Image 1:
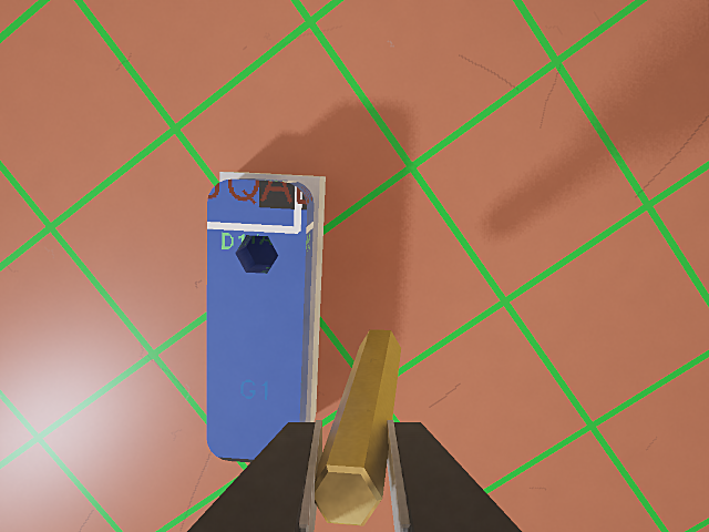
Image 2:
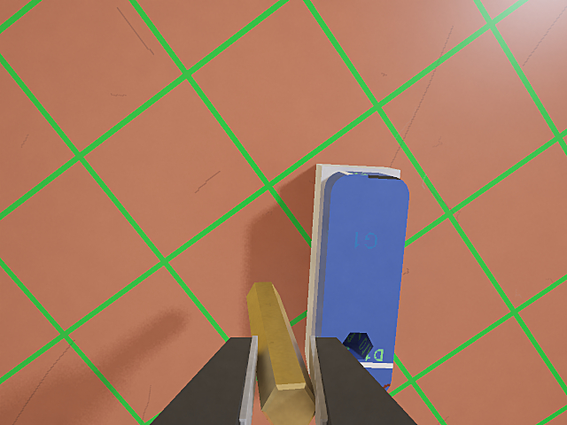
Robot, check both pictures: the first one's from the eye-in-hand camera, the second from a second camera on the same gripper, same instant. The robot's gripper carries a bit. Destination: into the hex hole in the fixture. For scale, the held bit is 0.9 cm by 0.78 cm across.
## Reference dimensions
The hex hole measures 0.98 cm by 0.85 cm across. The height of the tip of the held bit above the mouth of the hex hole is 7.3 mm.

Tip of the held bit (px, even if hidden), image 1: [380, 346]
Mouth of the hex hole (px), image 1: [256, 254]
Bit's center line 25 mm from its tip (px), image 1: [368, 396]
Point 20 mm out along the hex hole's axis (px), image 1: [234, 270]
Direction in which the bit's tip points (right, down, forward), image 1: [0.13, -0.19, 0.97]
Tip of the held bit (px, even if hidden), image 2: [262, 295]
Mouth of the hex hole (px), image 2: [357, 346]
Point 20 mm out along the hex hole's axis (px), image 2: [373, 383]
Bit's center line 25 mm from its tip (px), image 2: [272, 333]
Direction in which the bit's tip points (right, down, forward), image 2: [-0.13, -0.13, 0.98]
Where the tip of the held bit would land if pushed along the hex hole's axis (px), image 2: [263, 286]
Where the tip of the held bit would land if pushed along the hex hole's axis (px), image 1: [380, 336]
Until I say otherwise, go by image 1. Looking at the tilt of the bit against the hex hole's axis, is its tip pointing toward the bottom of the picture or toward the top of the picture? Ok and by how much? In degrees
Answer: 1° up
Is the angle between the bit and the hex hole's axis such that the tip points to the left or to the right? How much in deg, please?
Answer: 6° right
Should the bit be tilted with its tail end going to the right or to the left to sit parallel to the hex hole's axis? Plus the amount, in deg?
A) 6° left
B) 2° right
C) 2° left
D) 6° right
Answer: D
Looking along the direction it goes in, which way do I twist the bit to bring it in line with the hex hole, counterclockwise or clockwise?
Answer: Twist it 3° clockwise.
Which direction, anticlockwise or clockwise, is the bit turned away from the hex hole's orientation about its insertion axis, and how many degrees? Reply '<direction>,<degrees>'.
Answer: anticlockwise,3
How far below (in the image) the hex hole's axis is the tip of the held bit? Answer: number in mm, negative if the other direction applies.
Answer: +18.8
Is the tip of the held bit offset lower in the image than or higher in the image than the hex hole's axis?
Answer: Lower
